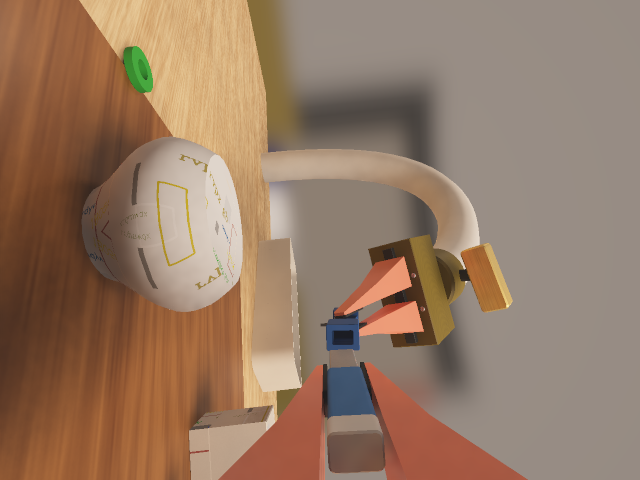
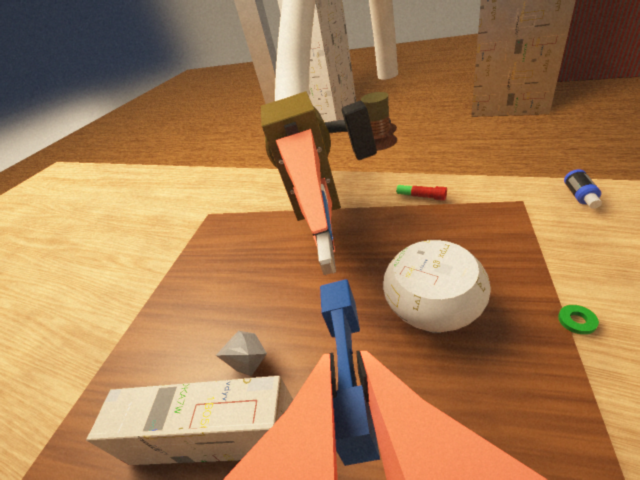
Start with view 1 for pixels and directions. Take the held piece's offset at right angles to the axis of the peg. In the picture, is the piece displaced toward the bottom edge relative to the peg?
No
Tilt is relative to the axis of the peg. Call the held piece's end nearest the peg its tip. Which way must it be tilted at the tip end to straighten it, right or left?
right
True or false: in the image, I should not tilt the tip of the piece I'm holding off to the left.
True
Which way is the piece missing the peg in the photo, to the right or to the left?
It's missing it to the right.
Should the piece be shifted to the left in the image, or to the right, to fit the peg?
It should be shifted to the left.
